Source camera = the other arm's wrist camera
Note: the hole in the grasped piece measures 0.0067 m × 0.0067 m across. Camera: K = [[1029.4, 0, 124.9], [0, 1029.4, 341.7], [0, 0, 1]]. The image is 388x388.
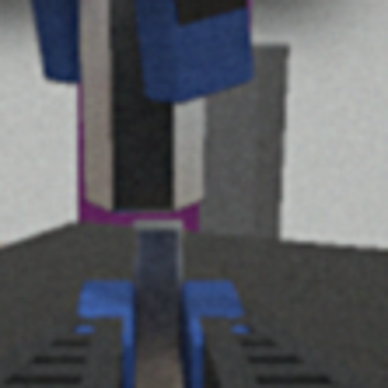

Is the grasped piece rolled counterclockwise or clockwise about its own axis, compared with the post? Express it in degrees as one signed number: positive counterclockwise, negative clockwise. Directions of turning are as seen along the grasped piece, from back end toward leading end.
-31
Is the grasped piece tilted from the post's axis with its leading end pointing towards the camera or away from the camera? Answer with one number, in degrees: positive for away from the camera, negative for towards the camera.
3
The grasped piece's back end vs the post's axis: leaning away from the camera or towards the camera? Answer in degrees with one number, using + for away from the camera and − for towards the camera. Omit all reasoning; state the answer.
-3
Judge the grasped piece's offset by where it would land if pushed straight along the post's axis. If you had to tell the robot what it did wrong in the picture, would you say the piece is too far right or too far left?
I'd say it's too far left.
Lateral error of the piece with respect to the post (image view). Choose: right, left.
Left
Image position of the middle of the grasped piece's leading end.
(143, 201)
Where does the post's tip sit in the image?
(158, 224)
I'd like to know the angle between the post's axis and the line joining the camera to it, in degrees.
79
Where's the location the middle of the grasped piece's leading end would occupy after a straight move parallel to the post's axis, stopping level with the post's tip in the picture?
(143, 224)
